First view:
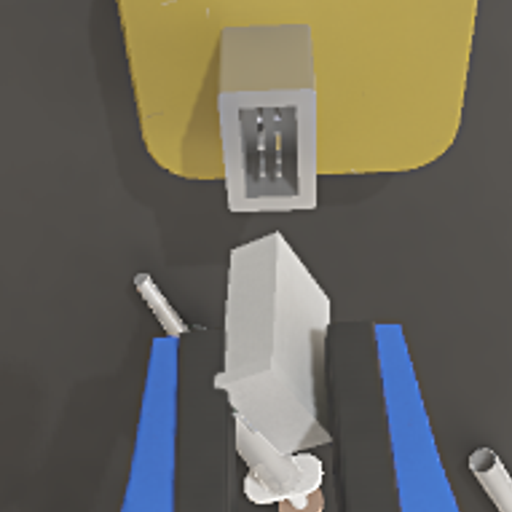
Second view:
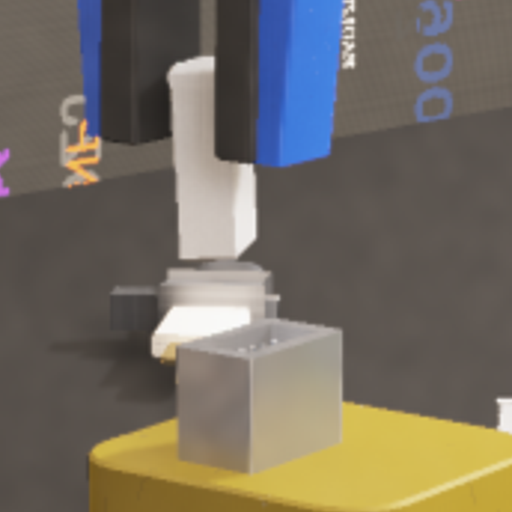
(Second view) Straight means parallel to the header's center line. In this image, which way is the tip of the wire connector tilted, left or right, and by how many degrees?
Right, 2 degrees
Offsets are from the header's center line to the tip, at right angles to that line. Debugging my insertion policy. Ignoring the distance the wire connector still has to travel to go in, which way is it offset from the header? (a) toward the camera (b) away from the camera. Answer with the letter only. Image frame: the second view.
a
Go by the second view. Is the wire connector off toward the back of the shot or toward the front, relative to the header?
Toward the front
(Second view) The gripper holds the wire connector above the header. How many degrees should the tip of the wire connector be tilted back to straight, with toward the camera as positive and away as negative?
-2°
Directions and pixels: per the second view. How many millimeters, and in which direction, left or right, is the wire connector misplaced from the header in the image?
5.4 mm, left
